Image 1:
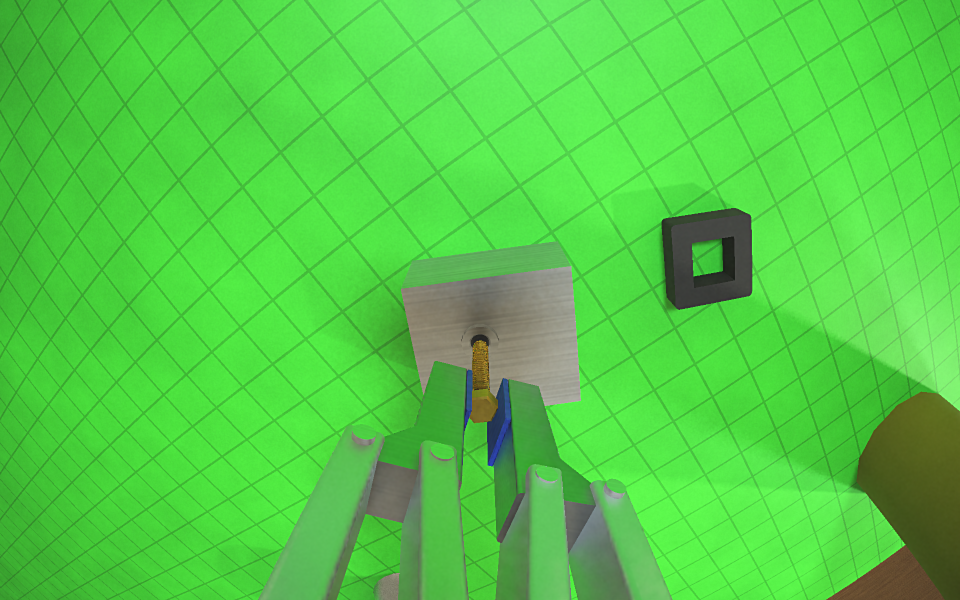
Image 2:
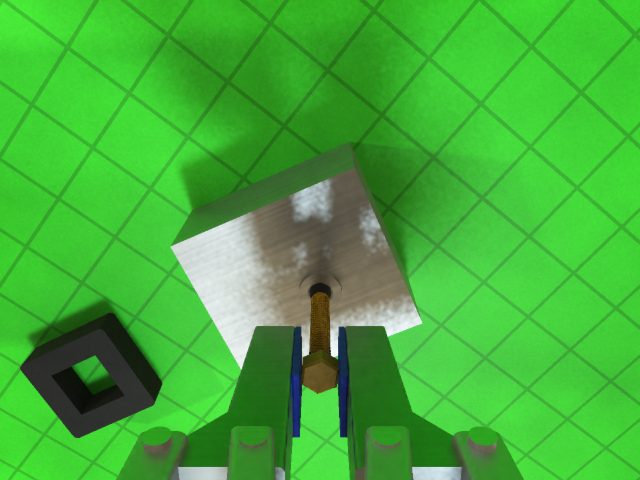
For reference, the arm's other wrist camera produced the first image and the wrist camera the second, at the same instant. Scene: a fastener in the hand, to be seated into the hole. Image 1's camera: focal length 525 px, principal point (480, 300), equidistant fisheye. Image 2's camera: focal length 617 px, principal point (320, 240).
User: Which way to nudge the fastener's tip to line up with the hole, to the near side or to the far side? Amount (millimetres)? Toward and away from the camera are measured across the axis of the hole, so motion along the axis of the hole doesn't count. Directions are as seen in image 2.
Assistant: 0.3 mm to the near side
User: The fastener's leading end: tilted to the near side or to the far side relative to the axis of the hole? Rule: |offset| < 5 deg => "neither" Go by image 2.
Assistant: neither
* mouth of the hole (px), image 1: (480, 343)
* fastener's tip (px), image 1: (480, 347)
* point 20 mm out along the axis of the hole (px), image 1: (480, 374)
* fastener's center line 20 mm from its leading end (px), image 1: (480, 379)
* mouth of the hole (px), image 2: (320, 293)
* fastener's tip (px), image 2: (320, 300)
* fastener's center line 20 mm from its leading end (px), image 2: (320, 338)
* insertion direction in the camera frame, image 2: [0.00, -0.37, 0.93]
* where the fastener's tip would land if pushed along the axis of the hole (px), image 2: (320, 294)
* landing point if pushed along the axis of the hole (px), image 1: (480, 342)
